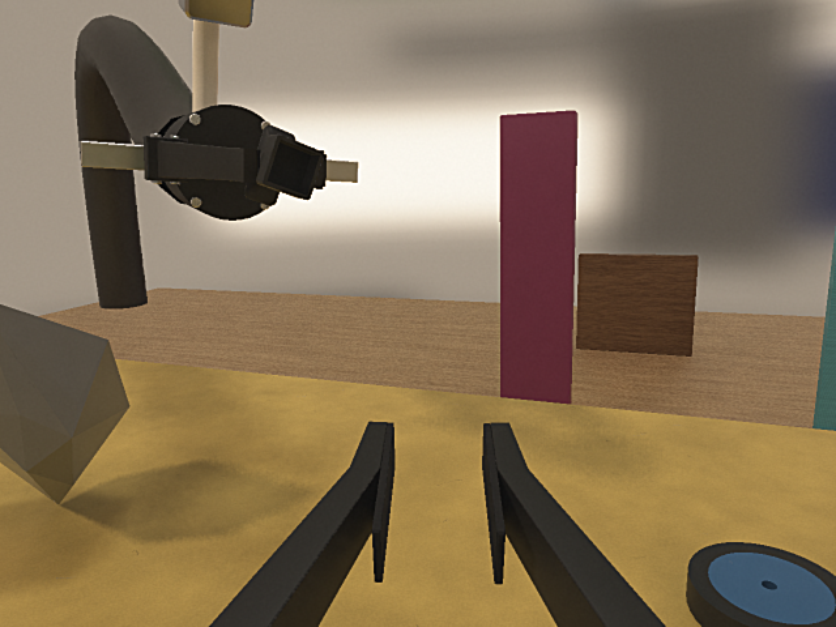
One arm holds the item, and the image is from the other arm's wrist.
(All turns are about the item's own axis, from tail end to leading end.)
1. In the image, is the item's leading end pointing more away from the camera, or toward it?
toward

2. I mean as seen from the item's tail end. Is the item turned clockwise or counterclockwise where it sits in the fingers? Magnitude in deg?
counterclockwise, 17°

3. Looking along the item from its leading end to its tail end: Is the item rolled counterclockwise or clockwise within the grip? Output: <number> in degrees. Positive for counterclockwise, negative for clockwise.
-17

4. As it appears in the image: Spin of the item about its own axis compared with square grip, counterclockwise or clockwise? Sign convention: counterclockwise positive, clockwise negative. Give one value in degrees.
-17

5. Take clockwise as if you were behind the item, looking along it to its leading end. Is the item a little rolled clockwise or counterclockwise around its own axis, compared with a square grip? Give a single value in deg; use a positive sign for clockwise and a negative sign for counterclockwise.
-17
